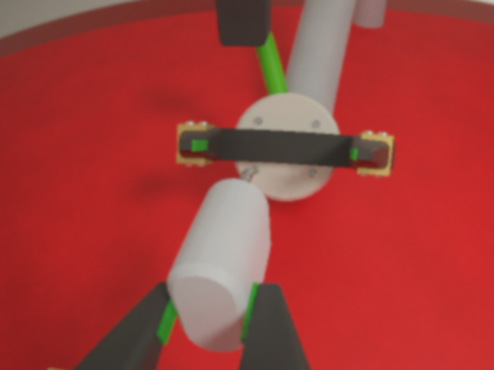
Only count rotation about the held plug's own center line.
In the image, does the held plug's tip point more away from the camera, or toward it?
away
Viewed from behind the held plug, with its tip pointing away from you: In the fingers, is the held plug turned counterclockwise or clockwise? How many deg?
clockwise, 5°
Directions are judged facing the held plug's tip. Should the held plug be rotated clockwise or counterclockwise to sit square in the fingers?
clockwise
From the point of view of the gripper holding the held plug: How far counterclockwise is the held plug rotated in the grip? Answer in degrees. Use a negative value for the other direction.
-5
